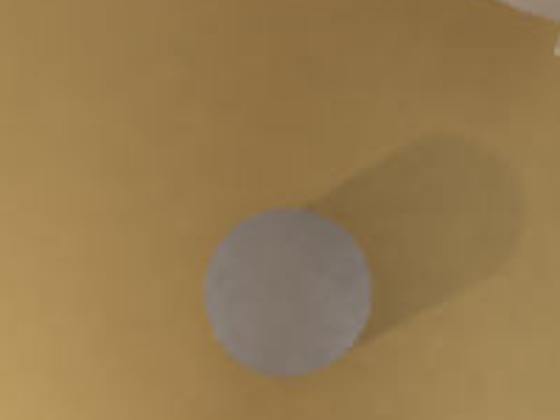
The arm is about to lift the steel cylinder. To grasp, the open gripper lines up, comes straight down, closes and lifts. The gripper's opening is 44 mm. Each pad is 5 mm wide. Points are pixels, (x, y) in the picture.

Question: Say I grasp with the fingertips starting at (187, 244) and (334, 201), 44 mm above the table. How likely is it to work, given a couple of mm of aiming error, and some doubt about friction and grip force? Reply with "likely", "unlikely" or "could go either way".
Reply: unlikely
